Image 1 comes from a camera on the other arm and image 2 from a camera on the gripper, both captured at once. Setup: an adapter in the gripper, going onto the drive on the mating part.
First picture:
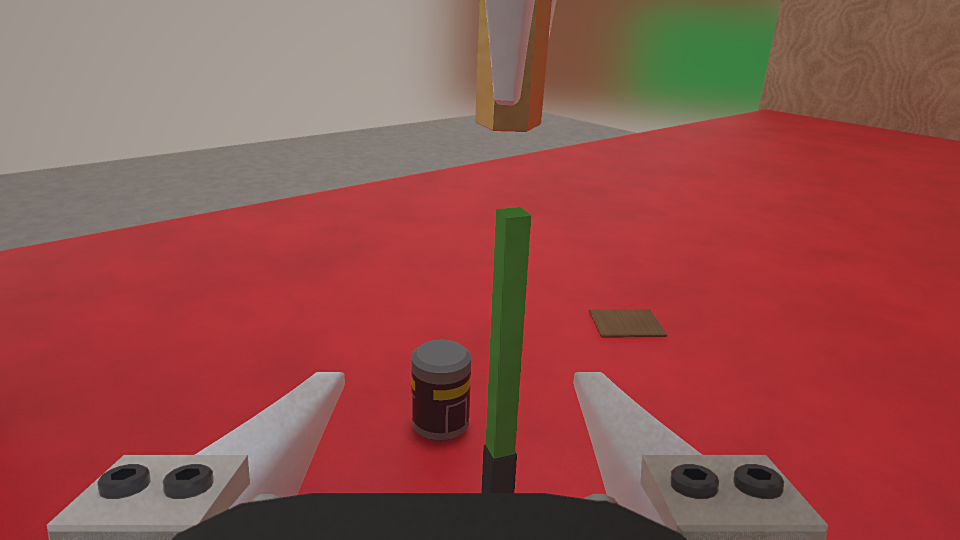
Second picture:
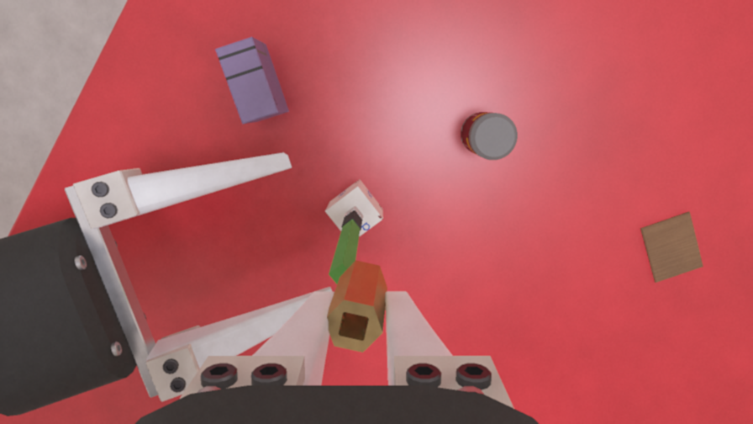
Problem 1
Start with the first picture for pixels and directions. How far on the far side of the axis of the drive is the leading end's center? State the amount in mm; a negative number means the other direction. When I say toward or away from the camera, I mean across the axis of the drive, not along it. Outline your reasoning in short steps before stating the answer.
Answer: The first picture: leading end at [508, 124], drive at [513, 212]
The second picture: leading end at [363, 281], drive at [340, 275]
Let g be the gap along the axis, d the offset away from the first picture's camera, and s the offset to the right in the first picture
s ≈ -2.3 mm
In the first picture it looks 20.0 mm out along the axis: 0.95 g + 0.32 d = 20.0
In the second picture it looks 7.3 mm across the axis (right is positive): 0.9 d + 0.43 s = 7.3
Solving: g = 18.0 mm, d = 9.2 mm
So: 9.2

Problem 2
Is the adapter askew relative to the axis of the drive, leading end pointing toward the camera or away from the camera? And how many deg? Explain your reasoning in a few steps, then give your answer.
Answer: If it were straight, the adapter would be seen about 79° from end-on
It's seen about 75° from end-on
Its back end leans 79 - 75 = 4° toward the camera, so its leading end points away from the camera
So: Away, 4°
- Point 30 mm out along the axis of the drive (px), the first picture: [521, 74]
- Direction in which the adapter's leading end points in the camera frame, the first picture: [-0.04, 0.88, 0.46]
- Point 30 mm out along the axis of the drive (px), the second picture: [333, 310]
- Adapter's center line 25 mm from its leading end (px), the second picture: [355, 317]
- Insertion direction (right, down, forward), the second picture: [0.00, -0.21, 0.98]
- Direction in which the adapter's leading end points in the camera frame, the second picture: [0.06, -0.24, 0.97]
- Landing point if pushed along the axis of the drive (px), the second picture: [365, 263]
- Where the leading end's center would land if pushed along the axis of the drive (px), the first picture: [504, 199]

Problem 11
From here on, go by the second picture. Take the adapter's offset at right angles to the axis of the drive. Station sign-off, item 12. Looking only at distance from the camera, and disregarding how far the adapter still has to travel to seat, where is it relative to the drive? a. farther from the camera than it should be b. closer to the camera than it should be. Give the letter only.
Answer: b

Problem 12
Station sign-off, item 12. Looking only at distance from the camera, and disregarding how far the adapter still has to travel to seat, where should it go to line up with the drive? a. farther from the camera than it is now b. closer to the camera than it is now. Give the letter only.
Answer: a
